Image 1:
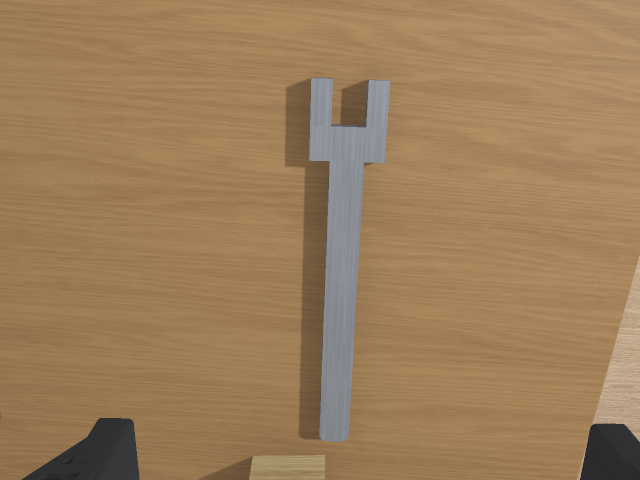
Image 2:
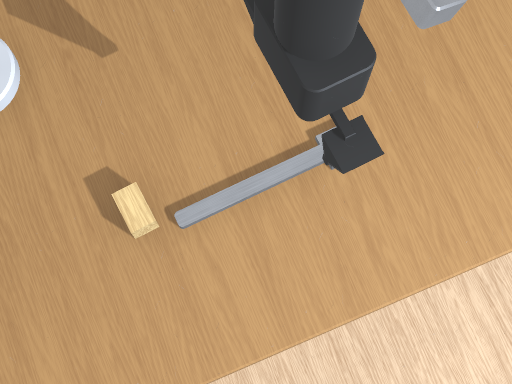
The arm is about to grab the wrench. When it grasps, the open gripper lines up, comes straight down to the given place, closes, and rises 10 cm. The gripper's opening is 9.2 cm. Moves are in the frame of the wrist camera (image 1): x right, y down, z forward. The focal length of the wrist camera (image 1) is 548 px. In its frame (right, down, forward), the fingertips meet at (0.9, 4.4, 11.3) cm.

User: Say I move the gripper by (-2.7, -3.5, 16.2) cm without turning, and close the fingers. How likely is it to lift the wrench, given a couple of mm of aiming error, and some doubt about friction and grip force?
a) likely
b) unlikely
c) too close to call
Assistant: a

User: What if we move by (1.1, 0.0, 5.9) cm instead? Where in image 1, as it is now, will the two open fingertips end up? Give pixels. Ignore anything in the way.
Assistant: (235, 376) and (527, 379)

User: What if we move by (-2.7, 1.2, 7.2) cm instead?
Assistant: (127, 404) and (400, 407)
